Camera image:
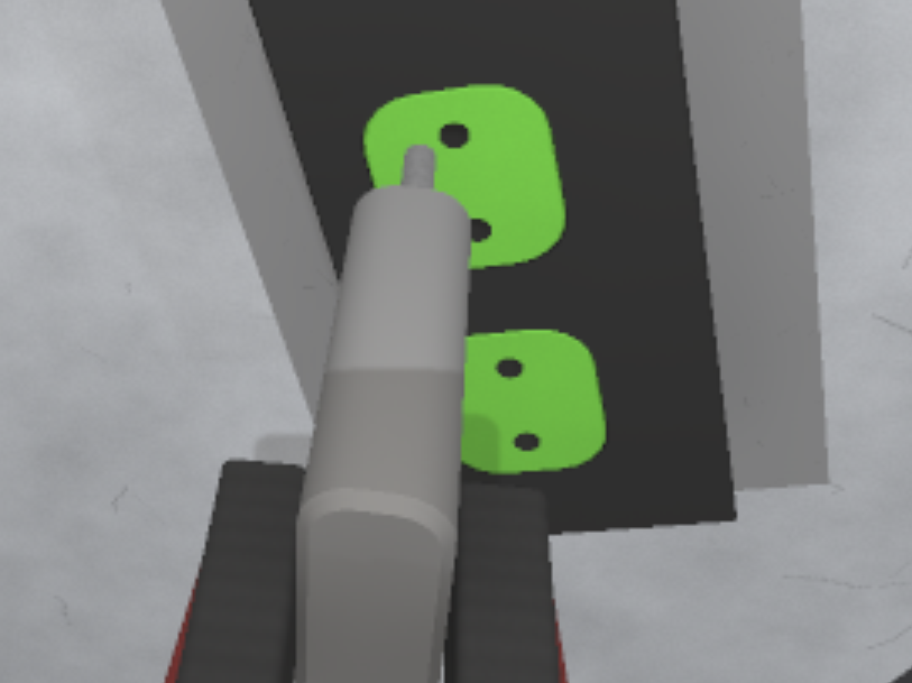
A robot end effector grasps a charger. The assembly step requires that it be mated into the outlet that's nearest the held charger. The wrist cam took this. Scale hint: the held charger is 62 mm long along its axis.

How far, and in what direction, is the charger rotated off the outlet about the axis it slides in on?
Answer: 15 degrees clockwise
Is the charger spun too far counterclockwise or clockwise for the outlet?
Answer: Clockwise
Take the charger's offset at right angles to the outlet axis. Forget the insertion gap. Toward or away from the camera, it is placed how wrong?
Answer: Too much toward the camera
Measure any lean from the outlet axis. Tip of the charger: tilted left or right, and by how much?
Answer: Right by 3°
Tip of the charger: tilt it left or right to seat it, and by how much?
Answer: Left by 3°
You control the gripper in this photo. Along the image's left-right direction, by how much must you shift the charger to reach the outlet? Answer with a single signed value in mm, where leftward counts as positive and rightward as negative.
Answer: -7.3 mm
